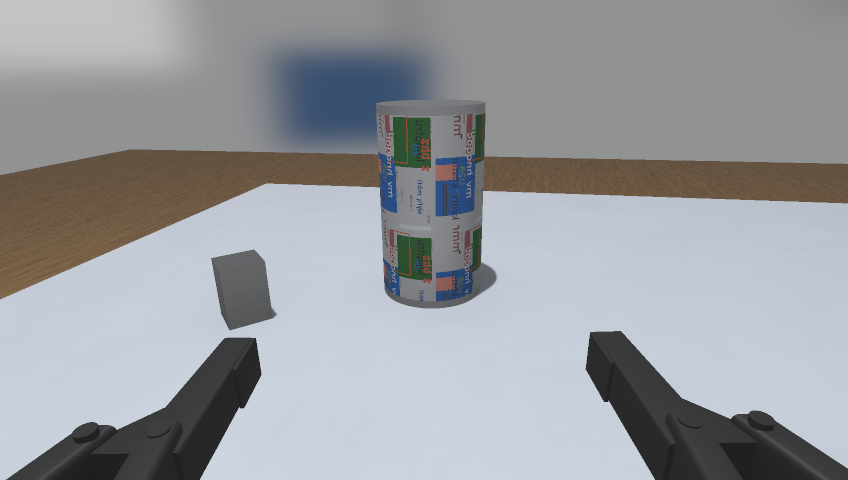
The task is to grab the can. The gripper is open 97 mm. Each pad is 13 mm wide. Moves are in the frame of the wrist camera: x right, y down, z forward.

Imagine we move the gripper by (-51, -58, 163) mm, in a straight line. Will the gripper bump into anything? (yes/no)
yes

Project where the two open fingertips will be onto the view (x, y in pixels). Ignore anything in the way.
(270, 203) and (420, 200)
